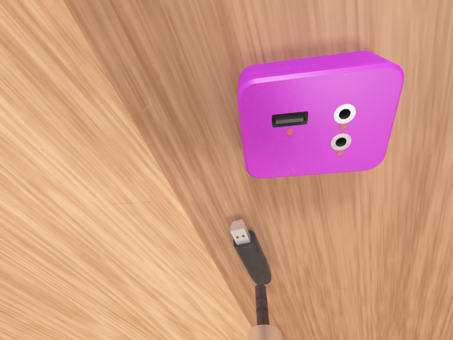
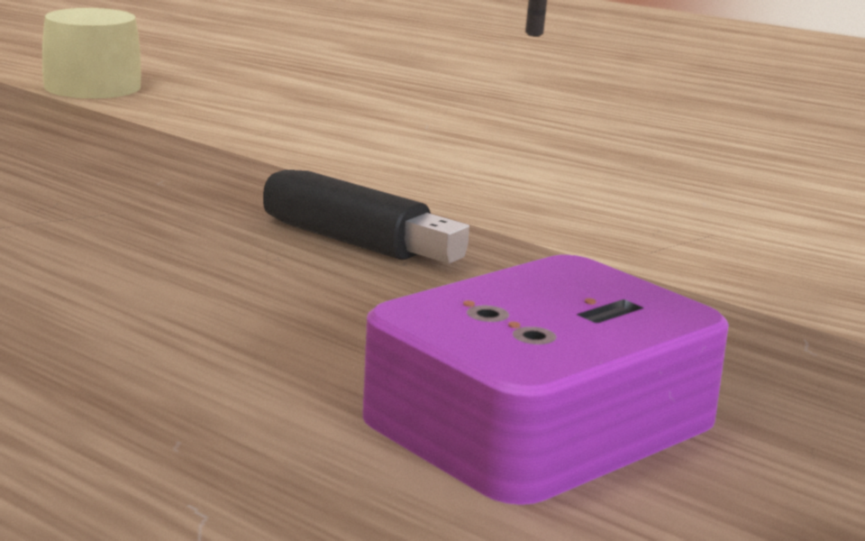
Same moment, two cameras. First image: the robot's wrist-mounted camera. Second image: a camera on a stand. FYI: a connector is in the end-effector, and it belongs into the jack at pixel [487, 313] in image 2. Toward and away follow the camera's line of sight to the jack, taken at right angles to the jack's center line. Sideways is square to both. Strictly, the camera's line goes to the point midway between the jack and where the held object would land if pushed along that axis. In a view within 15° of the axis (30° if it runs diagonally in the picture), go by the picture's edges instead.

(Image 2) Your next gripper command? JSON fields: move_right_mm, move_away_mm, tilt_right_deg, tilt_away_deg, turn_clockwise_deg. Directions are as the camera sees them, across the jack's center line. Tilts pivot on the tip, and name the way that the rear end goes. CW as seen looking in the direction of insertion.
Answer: {"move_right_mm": -4.3, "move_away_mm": -42.5, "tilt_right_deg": -1, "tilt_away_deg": 3, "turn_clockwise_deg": 0}
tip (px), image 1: (260, 286)
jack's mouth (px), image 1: (340, 142)
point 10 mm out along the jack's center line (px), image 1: (350, 156)
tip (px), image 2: (534, 35)
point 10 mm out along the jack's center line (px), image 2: (492, 258)
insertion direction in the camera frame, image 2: [-0.06, 0.93, 0.36]
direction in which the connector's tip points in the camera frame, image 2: [-0.08, 0.91, 0.40]
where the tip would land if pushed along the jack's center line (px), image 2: (517, 233)
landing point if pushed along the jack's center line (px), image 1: (255, 201)
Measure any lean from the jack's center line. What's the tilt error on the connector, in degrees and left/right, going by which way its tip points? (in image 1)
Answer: 2° left
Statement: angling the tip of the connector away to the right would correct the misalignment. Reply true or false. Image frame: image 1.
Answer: true
